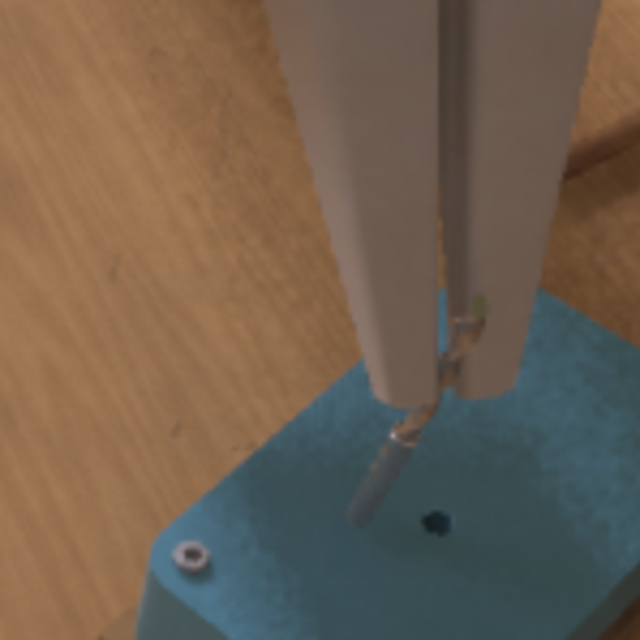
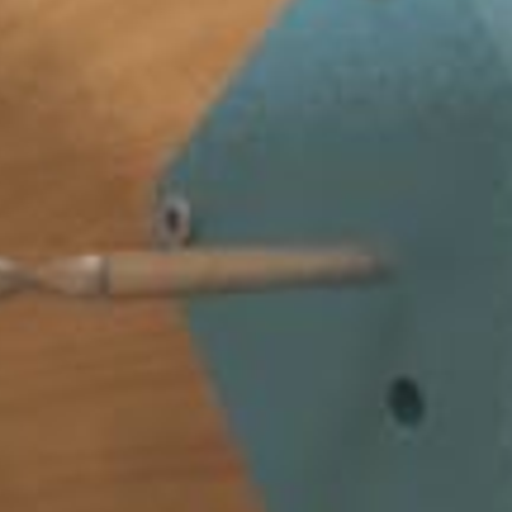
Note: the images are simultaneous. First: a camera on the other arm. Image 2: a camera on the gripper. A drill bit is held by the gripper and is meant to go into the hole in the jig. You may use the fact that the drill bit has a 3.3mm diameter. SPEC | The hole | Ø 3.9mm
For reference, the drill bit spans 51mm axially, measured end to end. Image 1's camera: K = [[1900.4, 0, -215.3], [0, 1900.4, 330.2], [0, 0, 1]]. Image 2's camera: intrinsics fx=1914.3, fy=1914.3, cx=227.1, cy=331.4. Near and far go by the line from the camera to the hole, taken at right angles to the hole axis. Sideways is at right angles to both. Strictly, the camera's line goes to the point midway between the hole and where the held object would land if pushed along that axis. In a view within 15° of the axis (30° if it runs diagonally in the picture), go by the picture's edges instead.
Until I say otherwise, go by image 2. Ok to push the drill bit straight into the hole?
Not yet. Swing the drill bit's rear end 10° toward the camera, pivoting on its leading end. Move the drill bit 10.6 mm down in the image and 2.1 mm away from the camera. Then push it straight in.

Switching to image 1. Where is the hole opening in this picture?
[438, 522]

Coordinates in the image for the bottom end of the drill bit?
[358, 517]

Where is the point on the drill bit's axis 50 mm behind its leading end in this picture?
[475, 312]

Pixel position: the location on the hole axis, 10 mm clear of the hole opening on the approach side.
[456, 476]

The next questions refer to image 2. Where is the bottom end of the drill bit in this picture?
[388, 263]

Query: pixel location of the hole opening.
[404, 405]

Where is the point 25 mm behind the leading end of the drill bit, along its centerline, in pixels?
[68, 278]

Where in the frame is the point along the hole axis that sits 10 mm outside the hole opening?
[298, 417]

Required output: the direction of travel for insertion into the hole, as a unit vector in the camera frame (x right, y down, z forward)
[0.81, -0.07, 0.58]

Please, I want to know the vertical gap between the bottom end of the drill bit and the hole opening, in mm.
2.1 mm

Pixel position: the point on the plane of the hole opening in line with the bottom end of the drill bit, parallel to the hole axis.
[410, 262]

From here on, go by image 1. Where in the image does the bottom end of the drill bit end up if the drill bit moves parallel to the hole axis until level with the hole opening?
[355, 526]

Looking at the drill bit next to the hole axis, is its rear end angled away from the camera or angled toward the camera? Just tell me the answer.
Toward
